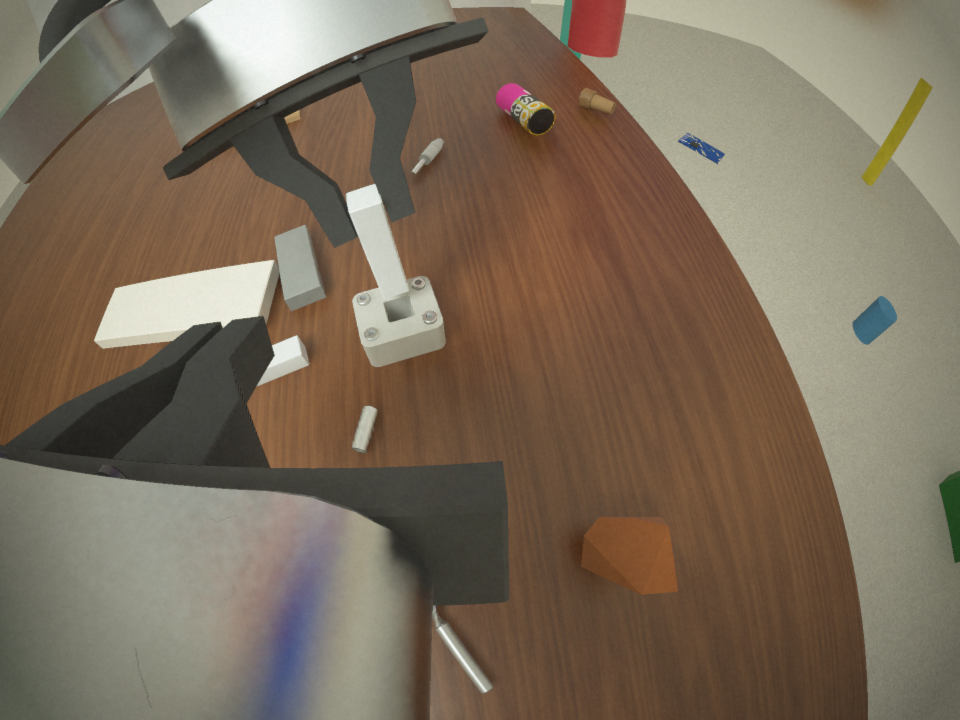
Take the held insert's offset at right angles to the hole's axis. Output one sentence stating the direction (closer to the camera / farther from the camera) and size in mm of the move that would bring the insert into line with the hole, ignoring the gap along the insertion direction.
Move it 4.4 mm closer to the camera.

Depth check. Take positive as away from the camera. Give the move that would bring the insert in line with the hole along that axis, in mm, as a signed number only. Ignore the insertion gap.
-4.4

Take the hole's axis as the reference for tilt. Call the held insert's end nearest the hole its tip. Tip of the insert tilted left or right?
Right
